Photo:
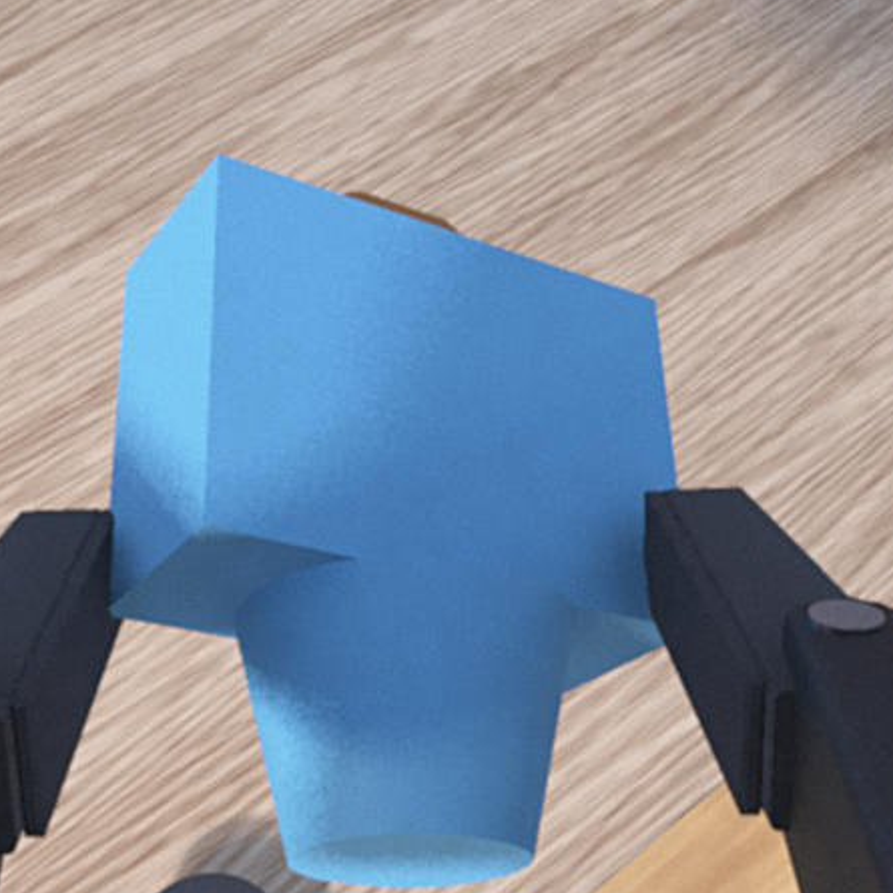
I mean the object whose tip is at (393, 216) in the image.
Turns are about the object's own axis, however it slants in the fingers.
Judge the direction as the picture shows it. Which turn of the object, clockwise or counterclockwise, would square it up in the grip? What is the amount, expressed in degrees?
counterclockwise, 31.2 deg
